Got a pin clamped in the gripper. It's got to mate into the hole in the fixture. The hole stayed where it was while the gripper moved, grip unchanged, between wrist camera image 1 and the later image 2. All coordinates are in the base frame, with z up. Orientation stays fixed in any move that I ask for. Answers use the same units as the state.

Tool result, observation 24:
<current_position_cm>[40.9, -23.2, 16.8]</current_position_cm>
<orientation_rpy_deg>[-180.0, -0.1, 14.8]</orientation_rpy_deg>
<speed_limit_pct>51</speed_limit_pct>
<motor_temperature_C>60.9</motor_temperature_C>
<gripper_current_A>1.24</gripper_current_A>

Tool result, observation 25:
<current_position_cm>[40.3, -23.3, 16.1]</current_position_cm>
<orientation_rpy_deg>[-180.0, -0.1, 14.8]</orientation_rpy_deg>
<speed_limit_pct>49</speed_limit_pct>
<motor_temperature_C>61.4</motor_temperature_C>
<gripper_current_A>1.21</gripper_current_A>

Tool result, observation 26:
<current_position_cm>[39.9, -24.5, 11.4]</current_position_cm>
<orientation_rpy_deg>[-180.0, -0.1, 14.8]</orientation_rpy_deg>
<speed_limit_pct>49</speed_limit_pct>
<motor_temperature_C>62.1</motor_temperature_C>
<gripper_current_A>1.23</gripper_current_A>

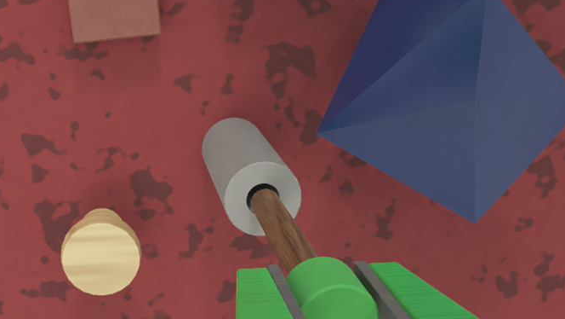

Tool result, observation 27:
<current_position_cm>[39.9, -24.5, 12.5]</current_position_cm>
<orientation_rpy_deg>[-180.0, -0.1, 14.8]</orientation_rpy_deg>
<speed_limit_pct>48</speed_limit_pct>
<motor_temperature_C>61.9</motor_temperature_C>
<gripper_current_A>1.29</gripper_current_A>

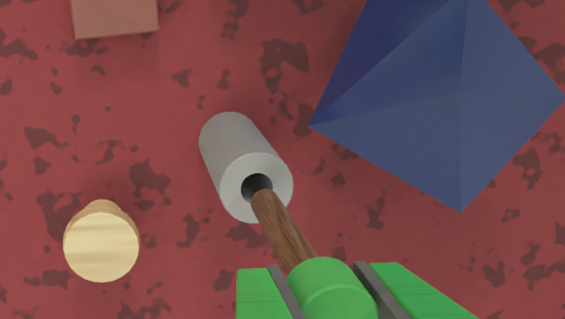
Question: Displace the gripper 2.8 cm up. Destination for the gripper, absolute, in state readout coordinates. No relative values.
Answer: [39.9, -24.5, 15.3]
